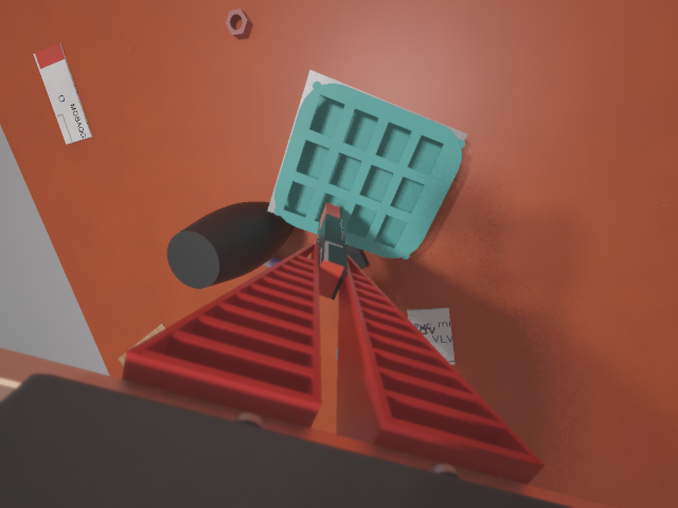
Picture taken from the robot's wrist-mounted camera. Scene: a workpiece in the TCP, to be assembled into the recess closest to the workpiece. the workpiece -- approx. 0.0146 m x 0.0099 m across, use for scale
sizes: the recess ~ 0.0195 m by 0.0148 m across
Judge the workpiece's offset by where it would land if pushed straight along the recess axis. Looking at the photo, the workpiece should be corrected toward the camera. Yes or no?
Yes

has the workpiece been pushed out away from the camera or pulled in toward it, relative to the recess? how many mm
pushed out away from the camera, 2 mm
